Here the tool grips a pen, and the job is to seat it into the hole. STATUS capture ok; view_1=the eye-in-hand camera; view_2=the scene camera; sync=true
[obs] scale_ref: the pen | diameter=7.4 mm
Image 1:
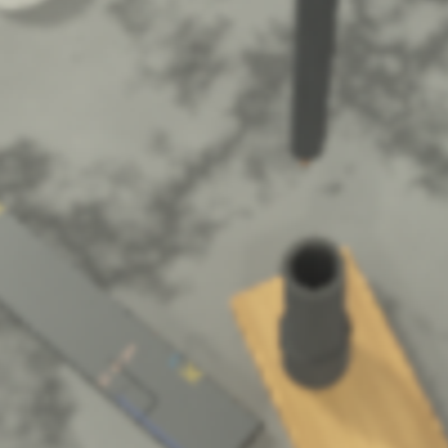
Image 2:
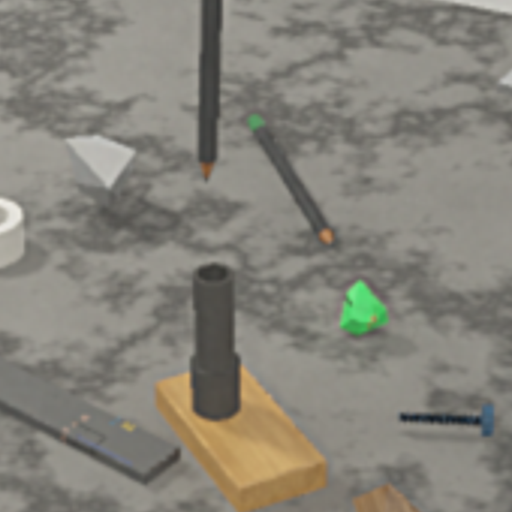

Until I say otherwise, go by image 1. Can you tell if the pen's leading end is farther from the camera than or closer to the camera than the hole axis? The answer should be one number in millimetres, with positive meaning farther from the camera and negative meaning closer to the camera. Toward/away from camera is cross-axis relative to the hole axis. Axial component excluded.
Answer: +7.4
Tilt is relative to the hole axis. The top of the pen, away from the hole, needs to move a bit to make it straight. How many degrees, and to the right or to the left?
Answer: 3° to the left
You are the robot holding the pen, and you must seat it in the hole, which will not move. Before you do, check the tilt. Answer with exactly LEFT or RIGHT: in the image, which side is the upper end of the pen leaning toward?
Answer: RIGHT
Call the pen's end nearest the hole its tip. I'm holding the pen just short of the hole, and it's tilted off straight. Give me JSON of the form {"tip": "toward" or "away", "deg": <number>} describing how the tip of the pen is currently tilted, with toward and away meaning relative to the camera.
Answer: {"tip": "away", "deg": 2}
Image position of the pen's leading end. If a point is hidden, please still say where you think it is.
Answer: (305, 166)
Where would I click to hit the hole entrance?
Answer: (314, 266)
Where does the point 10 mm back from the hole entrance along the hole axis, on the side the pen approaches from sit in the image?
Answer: (313, 248)
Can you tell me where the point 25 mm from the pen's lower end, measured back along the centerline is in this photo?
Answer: (309, 107)
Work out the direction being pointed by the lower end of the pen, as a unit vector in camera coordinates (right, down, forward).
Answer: [-0.10, 0.50, 0.86]
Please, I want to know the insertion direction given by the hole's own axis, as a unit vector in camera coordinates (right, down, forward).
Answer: [-0.06, 0.53, 0.85]
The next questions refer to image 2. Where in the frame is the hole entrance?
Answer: (213, 273)
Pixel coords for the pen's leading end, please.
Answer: (206, 181)
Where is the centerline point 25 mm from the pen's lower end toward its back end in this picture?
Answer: (208, 119)
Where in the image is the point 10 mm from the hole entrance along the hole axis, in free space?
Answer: (212, 250)
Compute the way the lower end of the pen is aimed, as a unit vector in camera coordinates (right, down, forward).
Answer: [0.02, 0.80, 0.60]
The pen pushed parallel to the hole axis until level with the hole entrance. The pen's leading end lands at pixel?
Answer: (208, 263)
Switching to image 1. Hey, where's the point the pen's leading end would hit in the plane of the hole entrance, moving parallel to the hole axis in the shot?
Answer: (307, 237)
